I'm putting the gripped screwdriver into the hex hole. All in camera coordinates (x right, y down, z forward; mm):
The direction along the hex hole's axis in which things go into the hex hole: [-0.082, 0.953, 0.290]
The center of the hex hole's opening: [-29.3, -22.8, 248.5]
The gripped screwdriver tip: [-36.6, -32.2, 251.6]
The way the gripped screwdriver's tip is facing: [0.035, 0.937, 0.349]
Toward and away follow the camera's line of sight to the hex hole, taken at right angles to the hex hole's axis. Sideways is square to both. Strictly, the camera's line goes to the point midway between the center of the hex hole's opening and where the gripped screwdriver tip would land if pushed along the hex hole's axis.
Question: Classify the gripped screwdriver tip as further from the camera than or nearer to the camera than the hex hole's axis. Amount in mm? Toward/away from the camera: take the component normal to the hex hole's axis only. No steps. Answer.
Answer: further, 6.7 mm
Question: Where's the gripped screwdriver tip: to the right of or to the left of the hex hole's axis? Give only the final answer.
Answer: left
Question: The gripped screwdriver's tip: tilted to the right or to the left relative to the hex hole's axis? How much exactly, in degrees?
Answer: right, 7 deg
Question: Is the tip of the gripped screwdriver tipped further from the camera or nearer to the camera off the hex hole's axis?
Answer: further
